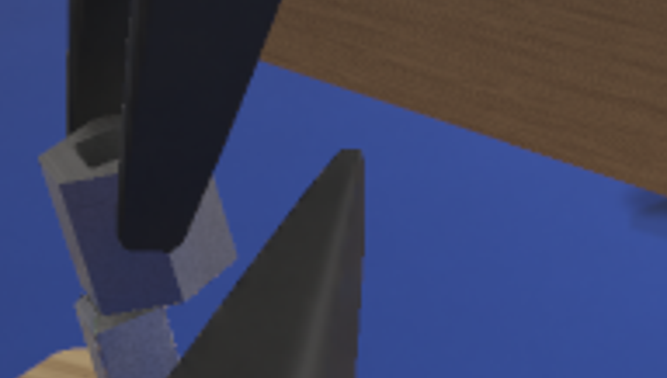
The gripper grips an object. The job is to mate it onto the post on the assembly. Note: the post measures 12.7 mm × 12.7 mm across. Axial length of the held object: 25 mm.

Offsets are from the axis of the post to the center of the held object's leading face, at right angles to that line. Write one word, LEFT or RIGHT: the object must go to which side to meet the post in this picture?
LEFT

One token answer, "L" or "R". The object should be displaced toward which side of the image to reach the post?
L

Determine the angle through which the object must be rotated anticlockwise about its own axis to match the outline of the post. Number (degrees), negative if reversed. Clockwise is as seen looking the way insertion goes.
0

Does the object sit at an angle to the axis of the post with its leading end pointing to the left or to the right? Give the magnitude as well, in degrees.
2 degrees right

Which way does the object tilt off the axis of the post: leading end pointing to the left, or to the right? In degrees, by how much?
2 degrees right

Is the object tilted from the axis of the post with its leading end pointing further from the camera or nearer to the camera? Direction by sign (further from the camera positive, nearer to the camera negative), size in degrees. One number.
-2
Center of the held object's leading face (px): (159,272)
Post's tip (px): (115,295)
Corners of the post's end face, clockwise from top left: (78,294), (135,271), (153,295), (95,319)
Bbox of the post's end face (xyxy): [78, 271, 153, 319]
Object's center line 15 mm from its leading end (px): (134,195)
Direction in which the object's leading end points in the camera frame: [0.23, 0.91, 0.34]
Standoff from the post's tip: 1.1 mm
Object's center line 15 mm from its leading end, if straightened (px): (137,196)
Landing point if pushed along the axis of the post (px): (160,278)
